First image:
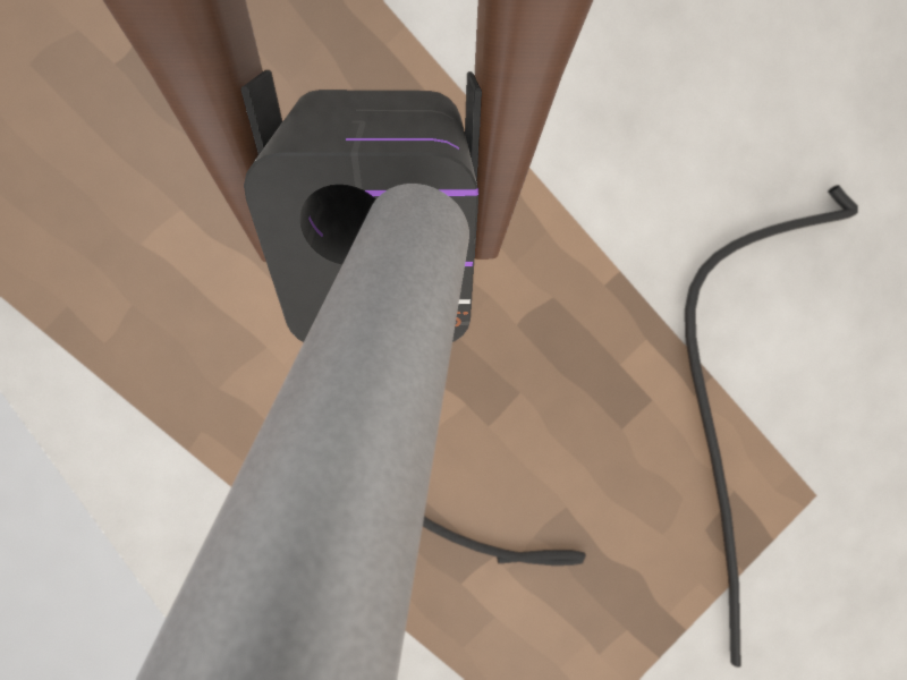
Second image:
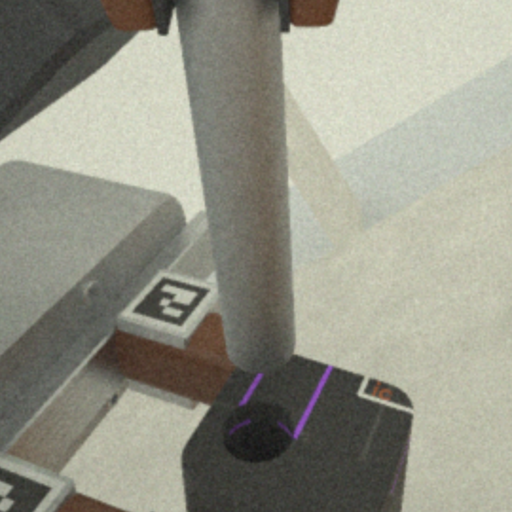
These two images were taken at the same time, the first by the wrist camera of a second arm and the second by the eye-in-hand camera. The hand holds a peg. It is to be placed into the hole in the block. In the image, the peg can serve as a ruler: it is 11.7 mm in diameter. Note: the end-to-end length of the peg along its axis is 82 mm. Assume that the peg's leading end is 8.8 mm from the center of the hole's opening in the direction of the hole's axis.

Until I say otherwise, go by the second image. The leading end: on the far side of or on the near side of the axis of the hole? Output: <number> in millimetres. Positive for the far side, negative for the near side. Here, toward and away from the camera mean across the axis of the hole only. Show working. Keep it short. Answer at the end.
The second image: leading end at (261, 342), hole at (258, 430)
The first image: leading end at (418, 233), hole at (346, 227)
Let g be the gap along the axis, d the offset away from the second image's camera, and s the offset to the right in the second image
s ≈ 0.9 mm
In the second image it looks 13.7 mm out along the axis: 0.62 g + 0.78 d = 13.7
In the first image it looks -1.8 mm out along the axis: 0.5 g - 0.64 d + 0.59 s = -1.8
Solving: g = 8.8 mm, d = 10.5 mm
Final answer: 10.5
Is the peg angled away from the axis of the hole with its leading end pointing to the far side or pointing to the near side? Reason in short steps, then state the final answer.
If it were straight, the peg would be seen about 45° from end-on
It's seen about 35° from end-on
Its rear end leans 45 - 35 = 10° to the near side, so its leading end points to the far side
Final answer: far side
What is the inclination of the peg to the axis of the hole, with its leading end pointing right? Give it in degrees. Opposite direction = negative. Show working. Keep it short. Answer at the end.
Leading end at (261, 342)
50 mm back along its center line: (238, 106)
If it were straight, that would be at (254, 72)
The difference has a component of 16.6 px left
At about 7.77 px/mm, that's 16.6 / 7.77 = 2.1 mm
Its rear end leans asin(2.1 / 50) = 2° that way, so its leading end points right
Final answer: 2
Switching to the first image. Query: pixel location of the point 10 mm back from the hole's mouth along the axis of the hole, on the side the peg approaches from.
(336, 269)
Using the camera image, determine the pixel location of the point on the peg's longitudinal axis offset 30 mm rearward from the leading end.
(340, 476)
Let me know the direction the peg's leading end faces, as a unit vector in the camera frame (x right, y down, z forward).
[0.12, -0.71, 0.69]
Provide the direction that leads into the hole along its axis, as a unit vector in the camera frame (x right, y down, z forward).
[-0.06, -0.69, 0.72]
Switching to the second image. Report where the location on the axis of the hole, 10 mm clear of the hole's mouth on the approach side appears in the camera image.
(256, 387)
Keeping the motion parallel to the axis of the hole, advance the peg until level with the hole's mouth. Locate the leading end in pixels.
(262, 379)
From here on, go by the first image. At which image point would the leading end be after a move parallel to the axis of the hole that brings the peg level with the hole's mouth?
(418, 198)
